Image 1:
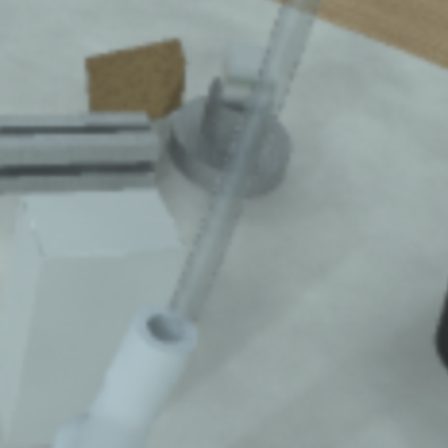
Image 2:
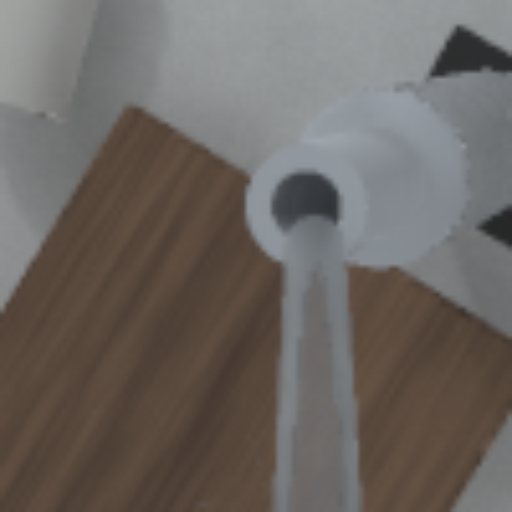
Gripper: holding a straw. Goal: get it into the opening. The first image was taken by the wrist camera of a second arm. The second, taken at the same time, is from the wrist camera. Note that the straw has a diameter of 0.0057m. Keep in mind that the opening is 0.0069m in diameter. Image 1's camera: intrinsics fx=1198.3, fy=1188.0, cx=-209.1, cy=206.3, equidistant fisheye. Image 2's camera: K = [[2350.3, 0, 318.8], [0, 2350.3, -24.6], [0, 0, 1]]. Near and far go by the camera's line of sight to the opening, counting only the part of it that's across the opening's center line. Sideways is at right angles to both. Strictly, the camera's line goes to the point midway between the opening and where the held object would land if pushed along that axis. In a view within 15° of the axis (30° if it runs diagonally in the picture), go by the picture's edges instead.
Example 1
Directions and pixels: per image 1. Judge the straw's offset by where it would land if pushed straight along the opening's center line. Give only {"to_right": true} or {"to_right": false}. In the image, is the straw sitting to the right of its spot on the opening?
{"to_right": true}
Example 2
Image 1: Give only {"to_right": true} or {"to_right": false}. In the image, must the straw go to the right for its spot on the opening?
{"to_right": false}
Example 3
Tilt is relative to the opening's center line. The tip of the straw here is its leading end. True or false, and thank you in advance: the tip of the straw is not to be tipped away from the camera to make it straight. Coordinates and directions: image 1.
False
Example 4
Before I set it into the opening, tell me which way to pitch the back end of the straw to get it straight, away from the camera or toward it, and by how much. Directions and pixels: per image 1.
Toward the camera by 15°
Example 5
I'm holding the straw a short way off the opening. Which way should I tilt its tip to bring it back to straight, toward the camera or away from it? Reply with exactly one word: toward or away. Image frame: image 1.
away
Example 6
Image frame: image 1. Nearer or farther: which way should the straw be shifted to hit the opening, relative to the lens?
Nearer
